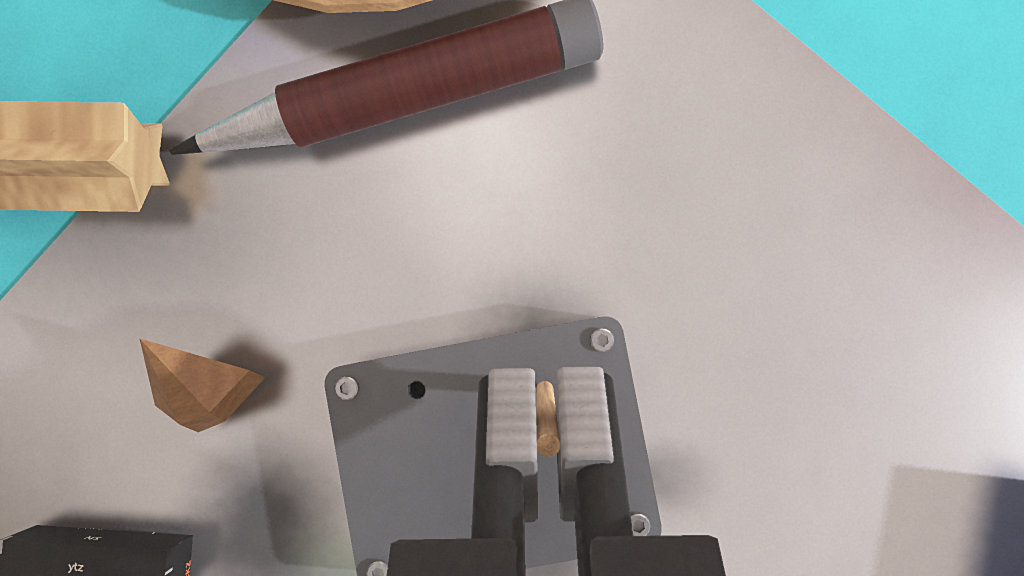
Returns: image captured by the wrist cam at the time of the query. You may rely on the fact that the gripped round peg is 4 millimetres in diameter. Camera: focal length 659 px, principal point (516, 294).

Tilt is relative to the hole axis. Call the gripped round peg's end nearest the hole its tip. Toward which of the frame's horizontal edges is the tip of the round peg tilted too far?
Toward the top edge
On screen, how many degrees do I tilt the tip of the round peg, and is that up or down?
6°, down
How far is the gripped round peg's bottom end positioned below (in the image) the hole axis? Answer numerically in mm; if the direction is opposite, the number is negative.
-0.5
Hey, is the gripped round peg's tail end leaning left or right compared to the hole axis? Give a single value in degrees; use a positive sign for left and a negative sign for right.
0
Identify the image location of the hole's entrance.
(416, 390)
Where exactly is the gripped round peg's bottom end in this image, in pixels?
(544, 389)
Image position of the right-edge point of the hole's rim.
(425, 390)
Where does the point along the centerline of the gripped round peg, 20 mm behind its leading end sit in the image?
(546, 409)
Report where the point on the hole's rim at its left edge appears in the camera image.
(407, 390)
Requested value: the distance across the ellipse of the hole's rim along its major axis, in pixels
18 px
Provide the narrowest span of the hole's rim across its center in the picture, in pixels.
17 px
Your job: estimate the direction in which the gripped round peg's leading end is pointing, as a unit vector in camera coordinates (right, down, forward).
[0.03, -0.07, 1.00]
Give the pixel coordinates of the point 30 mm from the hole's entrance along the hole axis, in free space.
(388, 405)
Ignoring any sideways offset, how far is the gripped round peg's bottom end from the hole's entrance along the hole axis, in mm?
Unclear when looking along the axis: about 0 to 14 mm. A look from the side would settle it.
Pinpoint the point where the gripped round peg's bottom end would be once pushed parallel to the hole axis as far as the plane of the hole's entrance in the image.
(544, 388)
